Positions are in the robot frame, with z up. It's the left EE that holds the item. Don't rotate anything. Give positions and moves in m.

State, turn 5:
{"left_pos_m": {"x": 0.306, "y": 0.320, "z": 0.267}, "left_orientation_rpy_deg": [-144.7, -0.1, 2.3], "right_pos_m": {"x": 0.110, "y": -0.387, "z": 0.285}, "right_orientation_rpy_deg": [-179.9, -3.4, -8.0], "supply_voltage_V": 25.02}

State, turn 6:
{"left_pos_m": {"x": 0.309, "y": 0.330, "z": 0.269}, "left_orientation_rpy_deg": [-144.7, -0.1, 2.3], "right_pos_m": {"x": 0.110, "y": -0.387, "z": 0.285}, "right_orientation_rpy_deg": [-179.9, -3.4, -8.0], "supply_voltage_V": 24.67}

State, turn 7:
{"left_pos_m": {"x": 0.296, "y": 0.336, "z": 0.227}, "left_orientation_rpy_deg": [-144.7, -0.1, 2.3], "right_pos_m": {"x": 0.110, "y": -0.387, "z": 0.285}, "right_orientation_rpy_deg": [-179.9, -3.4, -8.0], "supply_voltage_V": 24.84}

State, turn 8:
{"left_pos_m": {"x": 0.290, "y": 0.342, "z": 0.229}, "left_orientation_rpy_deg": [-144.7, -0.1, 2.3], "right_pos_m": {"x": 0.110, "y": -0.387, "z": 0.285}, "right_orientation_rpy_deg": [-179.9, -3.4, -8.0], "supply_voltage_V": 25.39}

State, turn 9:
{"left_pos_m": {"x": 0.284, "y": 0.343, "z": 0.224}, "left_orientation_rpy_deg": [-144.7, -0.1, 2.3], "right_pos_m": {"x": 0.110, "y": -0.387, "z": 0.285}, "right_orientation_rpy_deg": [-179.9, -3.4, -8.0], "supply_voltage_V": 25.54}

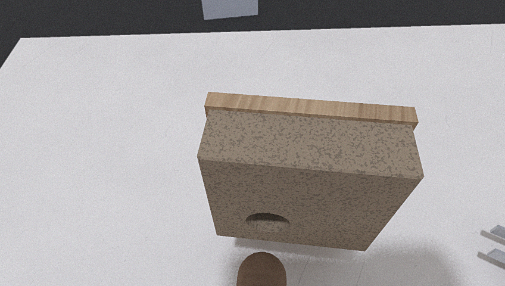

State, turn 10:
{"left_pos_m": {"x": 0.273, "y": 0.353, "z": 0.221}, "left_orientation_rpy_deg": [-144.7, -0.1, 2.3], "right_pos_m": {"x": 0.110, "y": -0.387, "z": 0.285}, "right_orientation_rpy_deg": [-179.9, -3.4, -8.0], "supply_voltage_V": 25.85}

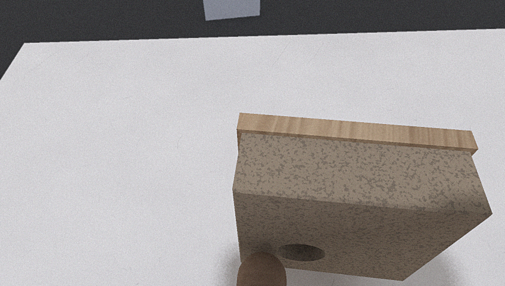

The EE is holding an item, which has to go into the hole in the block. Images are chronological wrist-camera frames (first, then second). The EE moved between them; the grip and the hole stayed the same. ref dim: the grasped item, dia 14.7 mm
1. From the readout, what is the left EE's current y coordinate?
0.353 m
